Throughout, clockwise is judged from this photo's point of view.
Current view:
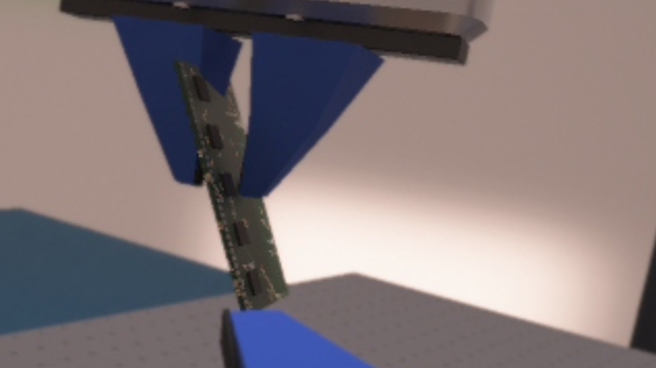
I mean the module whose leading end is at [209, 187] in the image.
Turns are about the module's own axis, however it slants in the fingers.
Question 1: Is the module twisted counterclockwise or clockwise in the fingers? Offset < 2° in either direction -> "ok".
Counterclockwise
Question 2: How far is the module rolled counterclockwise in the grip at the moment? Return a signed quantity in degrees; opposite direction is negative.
26
